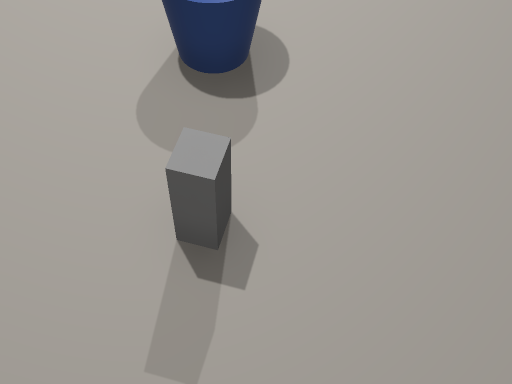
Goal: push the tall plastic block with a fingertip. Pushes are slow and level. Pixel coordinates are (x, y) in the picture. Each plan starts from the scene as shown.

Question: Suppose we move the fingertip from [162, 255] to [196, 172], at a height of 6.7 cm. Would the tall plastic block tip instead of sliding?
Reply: Yes.

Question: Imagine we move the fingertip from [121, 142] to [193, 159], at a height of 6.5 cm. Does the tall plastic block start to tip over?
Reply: Yes.
